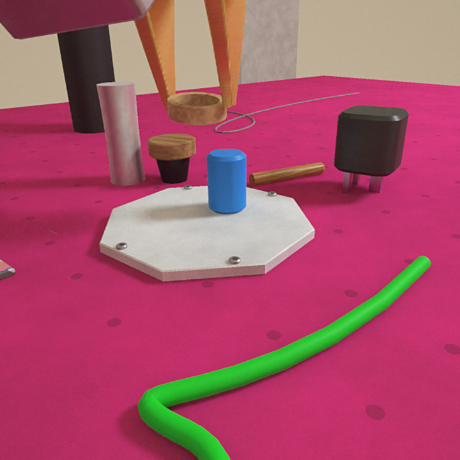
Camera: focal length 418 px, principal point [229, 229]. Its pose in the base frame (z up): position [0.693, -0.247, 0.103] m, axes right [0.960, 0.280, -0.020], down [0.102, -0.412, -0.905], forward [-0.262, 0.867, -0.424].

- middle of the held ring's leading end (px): [197, 115]
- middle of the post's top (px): [226, 152]
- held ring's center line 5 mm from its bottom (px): [197, 107]
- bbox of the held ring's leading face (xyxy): [168, 107, 226, 125]
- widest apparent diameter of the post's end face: 33 px
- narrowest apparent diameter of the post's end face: 8 px
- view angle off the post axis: 75°
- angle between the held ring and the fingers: 13°
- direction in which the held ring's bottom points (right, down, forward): [-0.04, 0.84, 0.53]
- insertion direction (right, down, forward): [0.02, 0.91, 0.42]
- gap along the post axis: 19.9 mm
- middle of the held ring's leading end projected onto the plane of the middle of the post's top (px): [199, 149]
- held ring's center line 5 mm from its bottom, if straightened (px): [197, 106]

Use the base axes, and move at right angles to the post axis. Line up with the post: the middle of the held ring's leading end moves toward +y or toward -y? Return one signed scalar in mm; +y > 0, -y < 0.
-3.0

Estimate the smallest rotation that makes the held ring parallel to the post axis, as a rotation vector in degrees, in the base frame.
[-6, -5, 0]

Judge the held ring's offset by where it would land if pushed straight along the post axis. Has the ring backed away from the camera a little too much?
Yes

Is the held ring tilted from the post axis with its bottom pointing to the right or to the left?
left

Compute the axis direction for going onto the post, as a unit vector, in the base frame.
[0.00, 0.00, -1.00]

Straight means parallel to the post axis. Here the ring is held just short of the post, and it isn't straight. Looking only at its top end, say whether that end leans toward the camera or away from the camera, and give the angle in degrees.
Toward the camera, 7°

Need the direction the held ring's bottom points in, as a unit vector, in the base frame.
[-0.09, 0.10, -0.99]
